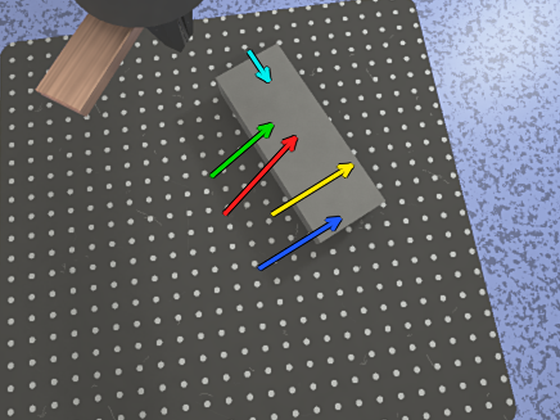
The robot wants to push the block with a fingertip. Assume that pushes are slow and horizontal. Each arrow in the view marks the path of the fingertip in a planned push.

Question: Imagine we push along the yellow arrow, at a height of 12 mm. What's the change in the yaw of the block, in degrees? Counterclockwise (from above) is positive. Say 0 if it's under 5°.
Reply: 41
